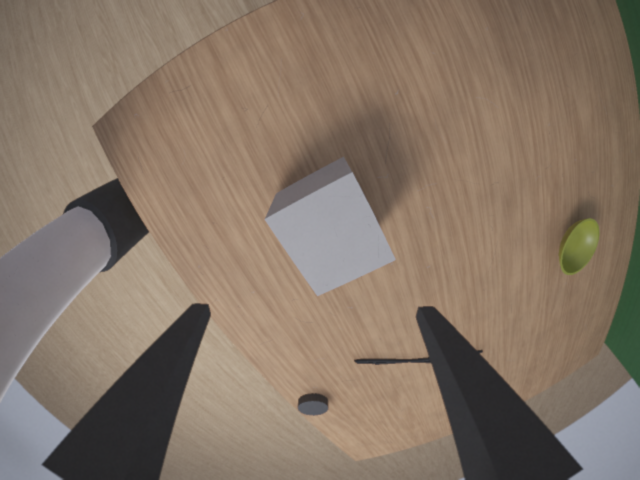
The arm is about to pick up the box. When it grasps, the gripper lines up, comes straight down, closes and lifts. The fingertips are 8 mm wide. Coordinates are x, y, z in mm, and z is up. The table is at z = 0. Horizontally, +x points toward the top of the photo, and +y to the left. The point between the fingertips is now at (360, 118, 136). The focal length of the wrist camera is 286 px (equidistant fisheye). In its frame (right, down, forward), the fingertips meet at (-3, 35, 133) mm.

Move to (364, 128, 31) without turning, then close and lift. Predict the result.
A finger hits the box on the way in.
